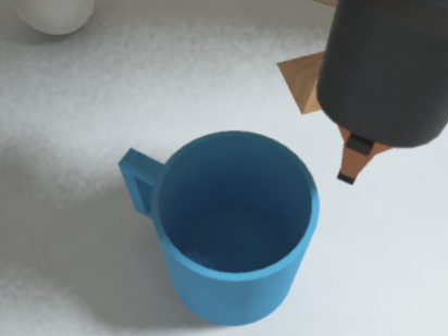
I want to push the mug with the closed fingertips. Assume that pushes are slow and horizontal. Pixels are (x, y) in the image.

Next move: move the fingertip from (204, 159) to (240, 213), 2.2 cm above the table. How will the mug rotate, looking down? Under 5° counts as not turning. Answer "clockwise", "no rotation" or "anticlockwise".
clockwise
